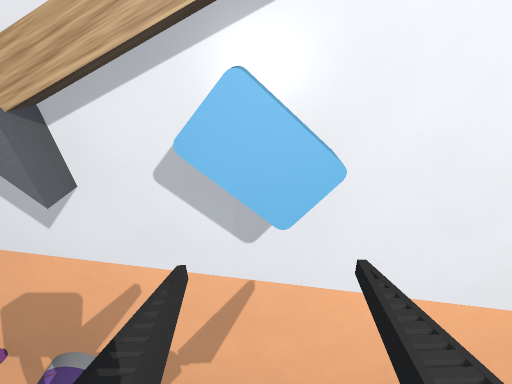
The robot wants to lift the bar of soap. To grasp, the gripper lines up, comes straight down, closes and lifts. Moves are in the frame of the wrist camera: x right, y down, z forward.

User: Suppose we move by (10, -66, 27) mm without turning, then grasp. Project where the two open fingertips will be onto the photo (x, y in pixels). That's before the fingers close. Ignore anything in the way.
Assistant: (213, 156) and (356, 150)

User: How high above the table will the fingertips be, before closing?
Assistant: 12 mm

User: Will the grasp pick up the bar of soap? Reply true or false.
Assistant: false

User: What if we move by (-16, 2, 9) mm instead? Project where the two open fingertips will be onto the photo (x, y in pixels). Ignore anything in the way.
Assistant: (162, 270) and (321, 265)
